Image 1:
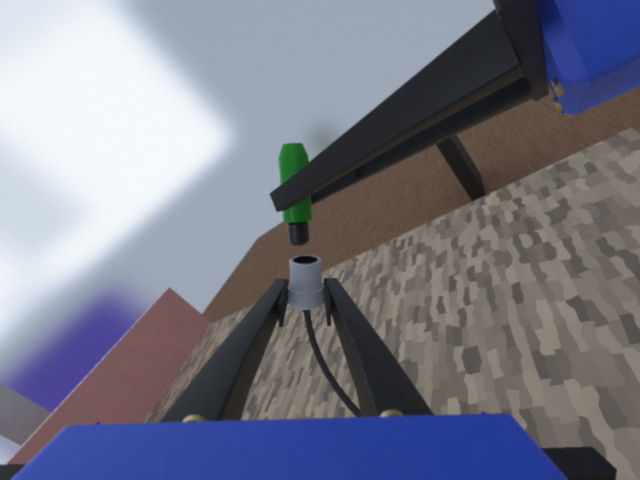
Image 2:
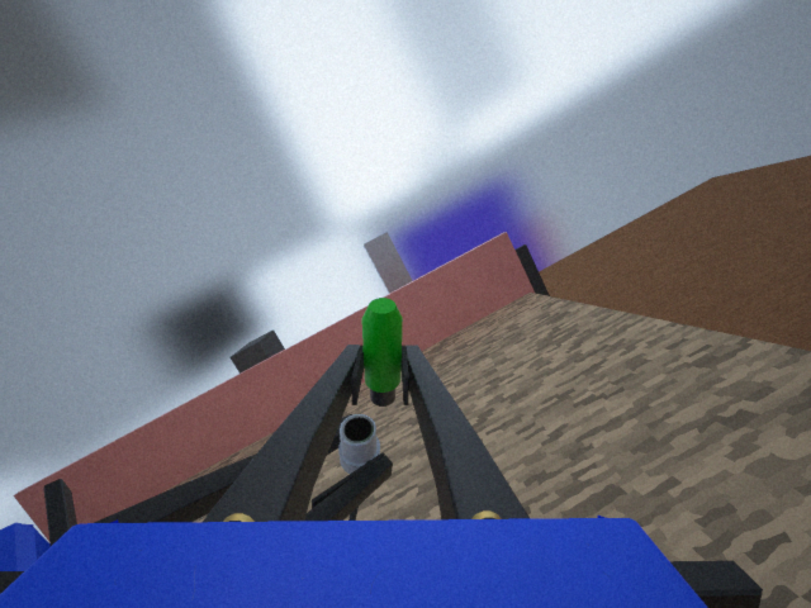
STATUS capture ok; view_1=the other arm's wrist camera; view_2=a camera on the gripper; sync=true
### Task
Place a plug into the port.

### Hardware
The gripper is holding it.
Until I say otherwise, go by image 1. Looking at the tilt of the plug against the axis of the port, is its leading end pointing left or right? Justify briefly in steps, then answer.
Leading end at (299, 243)
50 mm back along its center line: (293, 154)
If it were straight, that would be at (297, 153)
The difference has a component of 4.2 px left
At about 1.86 px/mm, that's 4.2 / 1.86 = 2.3 mm
Its tail end leans asin(2.3 / 50) = 3° that way, so its leading end points right
Final answer: Right
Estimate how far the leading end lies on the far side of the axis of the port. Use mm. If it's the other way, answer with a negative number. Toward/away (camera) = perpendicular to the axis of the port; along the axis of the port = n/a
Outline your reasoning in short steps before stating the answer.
Image 1: leading end at (299, 243), port at (305, 259)
Image 2: leading end at (382, 399), port at (358, 429)
Let g be the gap along the axis, d the offset away from image 1's camera, and s the offset to the right in image 1
s ≈ -3.3 mm
In image 1 it looks 9.3 mm out along the axis: 0.95 g + 0.32 d = 9.3
In image 2 it looks 12.9 mm across the axis (right is positive): 0.85 d + 0.53 s = 12.9
Solving: g = 4.0 mm, d = 17.2 mm
Final answer: 17.2
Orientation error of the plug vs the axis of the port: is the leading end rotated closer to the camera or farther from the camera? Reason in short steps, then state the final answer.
If it were straight, the plug would be seen about 74° from end-on
It's seen about 76° from end-on
Its tail end leans 76 - 74 = 2° farther from the camera, so its leading end points closer to the camera
Final answer: Closer
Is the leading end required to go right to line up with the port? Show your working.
Leading end at (299, 243), port at (305, 259)
Gap along the axis ≈ 4.0 mm
Pushed straight in, it lands at (299, 250)
Its miss has a component of 5.9 px left
Scale that way ≈ 1.81 px/mm
Offset = 5.9 / 1.81 = 3.3 mm
Final answer: Yes
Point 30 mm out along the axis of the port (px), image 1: (304, 203)
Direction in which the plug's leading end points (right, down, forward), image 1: [0.05, 0.97, 0.23]
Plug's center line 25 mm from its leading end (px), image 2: (382, 361)
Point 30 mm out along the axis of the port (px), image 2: (354, 386)
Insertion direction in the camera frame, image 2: [-0.03, 0.78, 0.63]
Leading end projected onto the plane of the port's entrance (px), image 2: (383, 404)
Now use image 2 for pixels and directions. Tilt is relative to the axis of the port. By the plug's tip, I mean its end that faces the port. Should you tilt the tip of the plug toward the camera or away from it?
away
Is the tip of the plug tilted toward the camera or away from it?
toward
